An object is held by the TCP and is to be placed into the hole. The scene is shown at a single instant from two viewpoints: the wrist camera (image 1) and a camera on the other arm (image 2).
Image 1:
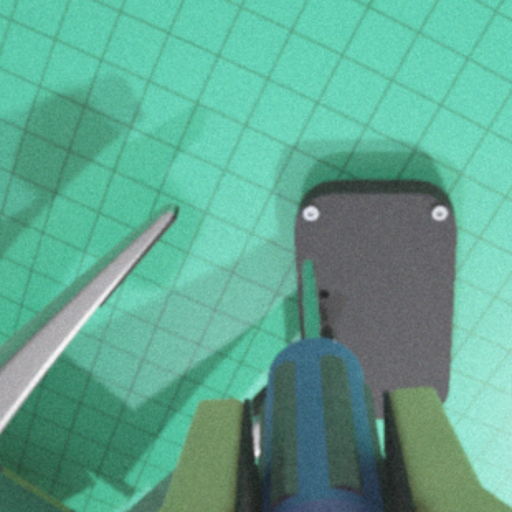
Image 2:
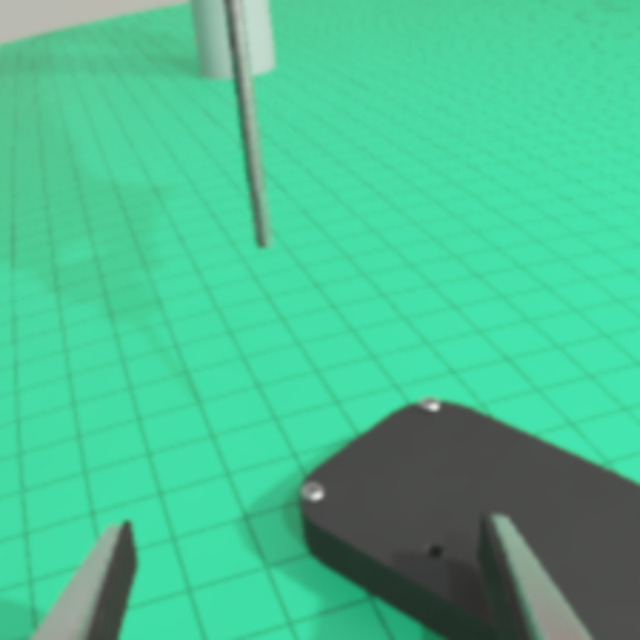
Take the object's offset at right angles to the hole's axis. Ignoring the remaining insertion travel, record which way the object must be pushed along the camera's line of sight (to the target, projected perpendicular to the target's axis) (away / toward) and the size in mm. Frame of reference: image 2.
Toward, 26.3 mm
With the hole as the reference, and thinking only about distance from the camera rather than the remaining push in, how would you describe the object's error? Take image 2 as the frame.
Further from the camera than the target
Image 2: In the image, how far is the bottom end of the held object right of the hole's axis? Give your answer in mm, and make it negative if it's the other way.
-25.0
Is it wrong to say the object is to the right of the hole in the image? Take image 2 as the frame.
Yes
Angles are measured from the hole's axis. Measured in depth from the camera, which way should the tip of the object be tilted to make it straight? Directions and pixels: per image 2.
Away from the camera
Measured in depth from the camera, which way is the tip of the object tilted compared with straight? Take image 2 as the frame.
Toward the camera
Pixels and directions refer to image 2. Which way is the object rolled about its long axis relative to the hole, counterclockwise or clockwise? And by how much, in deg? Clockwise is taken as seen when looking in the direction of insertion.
Can't tell exactly from this view: probably between 8° clockwise and 34° counterclockwise. A closer look or another angle would help.
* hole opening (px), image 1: x=323, y=294
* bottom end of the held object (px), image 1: x=308, y=265
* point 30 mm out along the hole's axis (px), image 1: x=316, y=351
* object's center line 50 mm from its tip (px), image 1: x=314, y=371
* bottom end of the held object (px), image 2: x=264, y=247
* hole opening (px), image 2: x=434, y=550
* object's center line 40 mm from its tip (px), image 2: x=234, y=11
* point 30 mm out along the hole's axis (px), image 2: x=434, y=410
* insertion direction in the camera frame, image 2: [0.08, 0.73, 0.68]
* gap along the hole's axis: 47.9 mm
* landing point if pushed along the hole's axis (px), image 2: x=294, y=467
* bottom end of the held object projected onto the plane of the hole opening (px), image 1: x=323, y=183
